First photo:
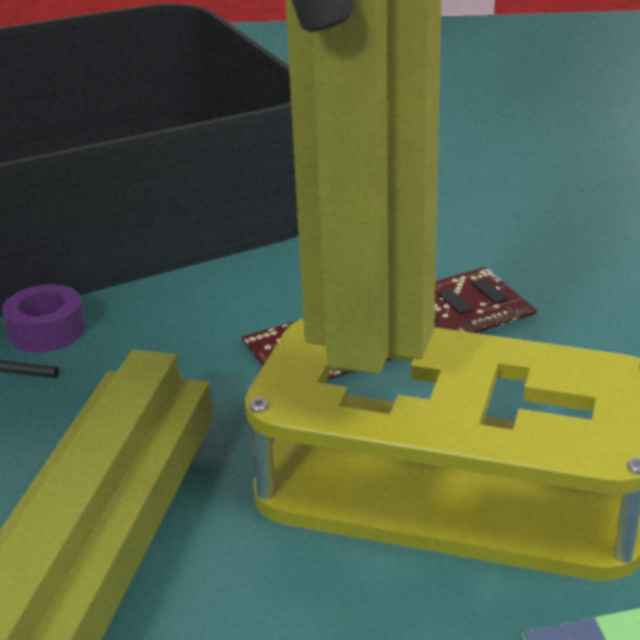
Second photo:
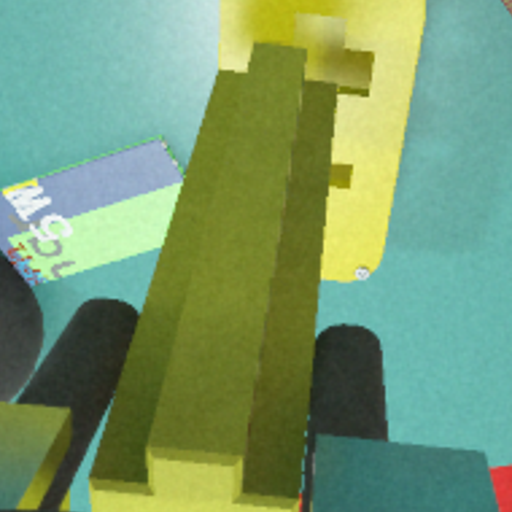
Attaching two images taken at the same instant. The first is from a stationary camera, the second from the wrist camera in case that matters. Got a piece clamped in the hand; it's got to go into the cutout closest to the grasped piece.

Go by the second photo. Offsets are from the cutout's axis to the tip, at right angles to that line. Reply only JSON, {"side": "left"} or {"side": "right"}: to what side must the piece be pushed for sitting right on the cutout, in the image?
{"side": "right"}
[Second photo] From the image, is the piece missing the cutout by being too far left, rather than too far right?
Yes
